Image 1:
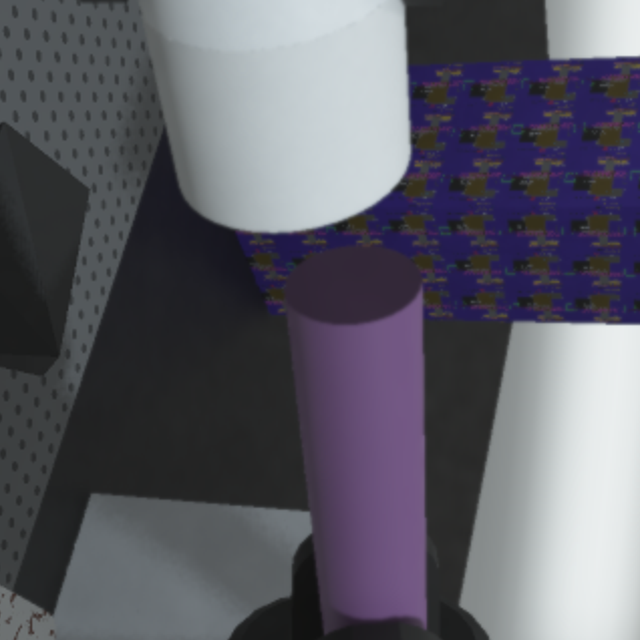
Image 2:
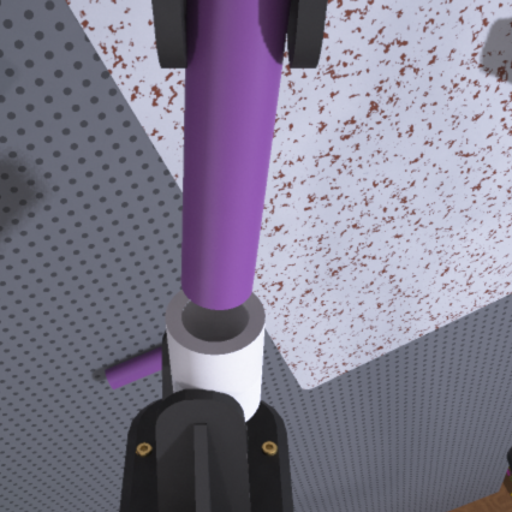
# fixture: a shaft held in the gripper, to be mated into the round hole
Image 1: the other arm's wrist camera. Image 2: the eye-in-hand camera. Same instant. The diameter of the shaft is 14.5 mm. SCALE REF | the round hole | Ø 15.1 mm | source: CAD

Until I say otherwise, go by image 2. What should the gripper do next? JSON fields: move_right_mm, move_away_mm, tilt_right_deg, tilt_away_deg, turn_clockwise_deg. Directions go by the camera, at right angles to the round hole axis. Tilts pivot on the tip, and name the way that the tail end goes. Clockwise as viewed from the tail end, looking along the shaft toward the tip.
{"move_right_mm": -0.5, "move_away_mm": 4.5, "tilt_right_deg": -4, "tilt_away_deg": -1, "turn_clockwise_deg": 0}
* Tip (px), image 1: [352, 283]
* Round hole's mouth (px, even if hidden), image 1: [293, 160]
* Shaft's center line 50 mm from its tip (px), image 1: [373, 598]
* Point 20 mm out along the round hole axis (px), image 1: [315, 326]
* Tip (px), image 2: [217, 283]
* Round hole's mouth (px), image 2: [215, 315]
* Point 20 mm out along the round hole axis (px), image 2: [213, 247]
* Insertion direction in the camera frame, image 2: [-0.01, 0.54, 0.84]
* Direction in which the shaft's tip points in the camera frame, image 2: [-0.08, 0.56, 0.82]
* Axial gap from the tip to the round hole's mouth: 14.6 mm
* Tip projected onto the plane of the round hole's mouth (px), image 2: [218, 331]
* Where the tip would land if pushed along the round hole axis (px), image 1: [340, 158]

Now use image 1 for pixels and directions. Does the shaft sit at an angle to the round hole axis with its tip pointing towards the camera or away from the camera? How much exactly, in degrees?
Away, 4.0°

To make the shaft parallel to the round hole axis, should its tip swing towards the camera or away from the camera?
Towards
